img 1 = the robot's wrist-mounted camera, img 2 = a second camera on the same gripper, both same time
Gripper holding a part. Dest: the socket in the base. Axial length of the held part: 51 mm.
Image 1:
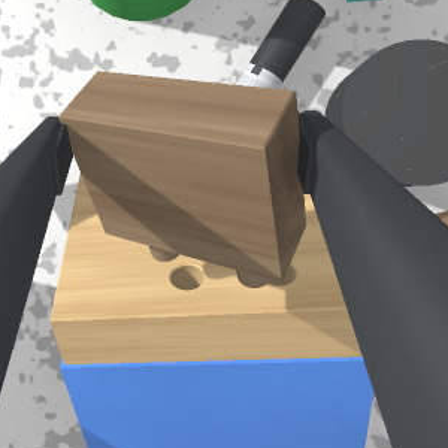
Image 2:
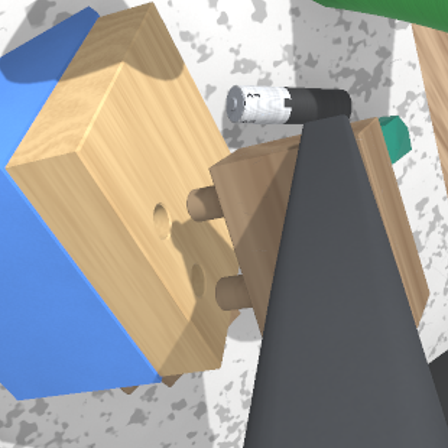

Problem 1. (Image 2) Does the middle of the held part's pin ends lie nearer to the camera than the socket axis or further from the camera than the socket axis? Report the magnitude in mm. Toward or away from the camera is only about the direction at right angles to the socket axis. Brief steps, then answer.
Image 2: tip at [208, 250], socket at [181, 251]
Image 1: tip at [208, 262], socket at [232, 274]
Let g be the gap along the axis, d the offset away from image 2's camera, and s the offset downward in image 2
s ≈ 0.9 mm
In image 2 it looks 6.7 mm out along the axis: 0.9 g + 0.44 d = 6.7
In image 1 it looks -5.5 mm across the axis (right is positive): 0.68 d + 0.73 s = -5.5
Solving: g = 11.9 mm, d = -9.1 mm
Answer: 9.1 mm nearer

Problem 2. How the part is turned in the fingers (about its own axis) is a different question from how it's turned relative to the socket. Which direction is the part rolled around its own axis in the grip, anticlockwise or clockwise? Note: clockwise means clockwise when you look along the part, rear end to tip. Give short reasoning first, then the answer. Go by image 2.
Across its tip, its midline runs from [189, 191] to [227, 308]
Square in the fingers, that would run from [177, 206] to [236, 290]
So it's rolled about 26° clockwise
Answer: clockwise

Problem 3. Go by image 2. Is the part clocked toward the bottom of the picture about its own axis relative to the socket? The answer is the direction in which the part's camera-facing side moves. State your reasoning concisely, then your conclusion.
Across its tip, its midline runs from [189, 191] to [227, 308]
Matched to the socket, that would run from [177, 207] to [237, 289]
So it's rolled about 27° toward the top of the picture
Answer: no

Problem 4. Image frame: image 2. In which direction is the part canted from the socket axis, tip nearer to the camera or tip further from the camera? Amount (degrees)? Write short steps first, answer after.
If it were straight, the part would be seen about 66° from end-on
It's seen about 58° from end-on
Its rear end leans 66 - 58 = 8° nearer to the camera, so its tip points further from the camera
Answer: 8° further

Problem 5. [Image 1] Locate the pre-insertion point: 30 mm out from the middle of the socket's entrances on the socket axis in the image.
[226, 187]

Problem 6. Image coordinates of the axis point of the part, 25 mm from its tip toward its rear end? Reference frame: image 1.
[191, 193]

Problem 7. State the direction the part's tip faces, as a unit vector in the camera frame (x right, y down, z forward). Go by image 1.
[0.27, 0.72, 0.63]

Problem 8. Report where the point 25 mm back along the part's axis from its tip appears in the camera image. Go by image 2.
[296, 235]

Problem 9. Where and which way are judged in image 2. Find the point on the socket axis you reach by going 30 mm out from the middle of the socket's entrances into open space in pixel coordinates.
[285, 233]

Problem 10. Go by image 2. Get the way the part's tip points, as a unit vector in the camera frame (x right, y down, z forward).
[-0.88, 0.24, 0.40]

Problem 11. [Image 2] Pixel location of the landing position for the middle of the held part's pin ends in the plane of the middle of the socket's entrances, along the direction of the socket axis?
[166, 257]

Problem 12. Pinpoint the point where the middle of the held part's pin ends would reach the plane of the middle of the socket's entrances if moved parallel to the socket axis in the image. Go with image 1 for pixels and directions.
[211, 294]

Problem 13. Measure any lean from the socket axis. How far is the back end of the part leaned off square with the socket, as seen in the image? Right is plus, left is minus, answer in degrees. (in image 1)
-5°
